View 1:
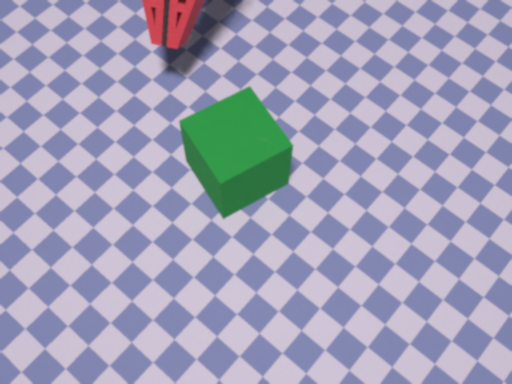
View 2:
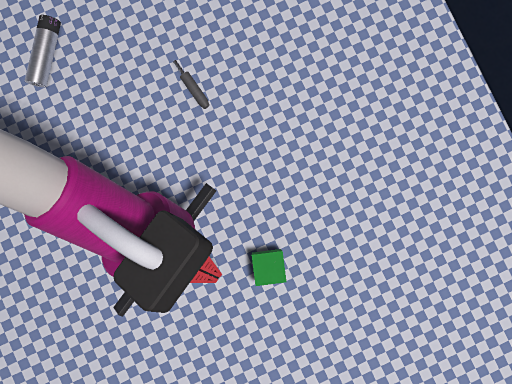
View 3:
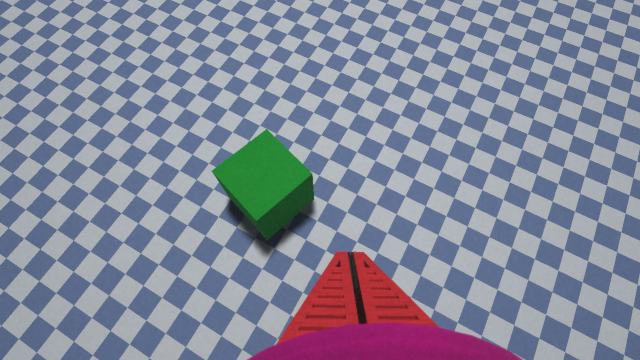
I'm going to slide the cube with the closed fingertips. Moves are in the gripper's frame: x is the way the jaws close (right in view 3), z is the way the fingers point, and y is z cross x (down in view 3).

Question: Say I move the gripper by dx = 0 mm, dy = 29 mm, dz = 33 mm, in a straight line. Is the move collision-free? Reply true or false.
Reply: false

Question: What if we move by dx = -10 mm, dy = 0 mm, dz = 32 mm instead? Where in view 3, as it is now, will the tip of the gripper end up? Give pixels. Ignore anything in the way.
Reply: (324, 232)
